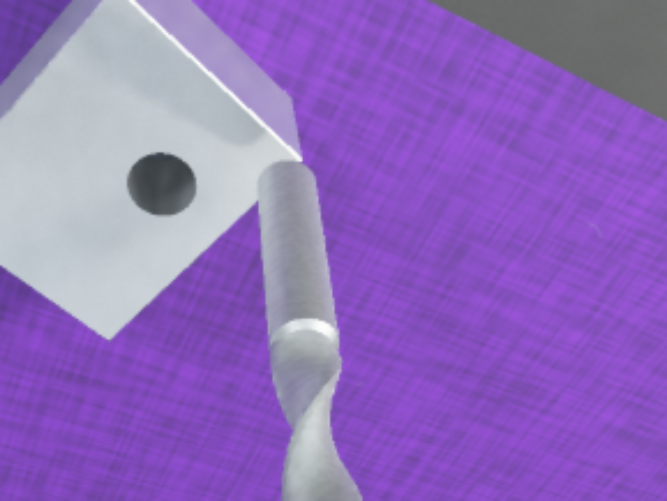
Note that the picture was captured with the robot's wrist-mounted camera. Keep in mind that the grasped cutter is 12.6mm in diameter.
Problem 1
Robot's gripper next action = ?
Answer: Tilt the grasped cutter's back end 7° nearer to the camera, pivoting on its leading end. Move the grasped cutter 27 mm to the left and 8 mm further from the camera. Then slide it straight in.

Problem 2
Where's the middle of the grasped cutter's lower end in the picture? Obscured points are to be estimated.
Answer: (286, 182)

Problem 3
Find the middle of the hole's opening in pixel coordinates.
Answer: (162, 185)

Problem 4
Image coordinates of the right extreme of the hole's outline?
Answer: (196, 184)

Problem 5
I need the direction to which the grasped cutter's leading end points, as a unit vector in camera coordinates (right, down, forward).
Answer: [-0.09, -0.74, 0.67]

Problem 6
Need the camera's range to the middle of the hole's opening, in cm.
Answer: 23.4 cm

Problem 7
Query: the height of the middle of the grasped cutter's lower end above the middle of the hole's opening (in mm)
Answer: 16 mm

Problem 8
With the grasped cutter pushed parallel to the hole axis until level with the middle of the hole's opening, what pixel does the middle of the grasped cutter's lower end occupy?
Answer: (281, 150)
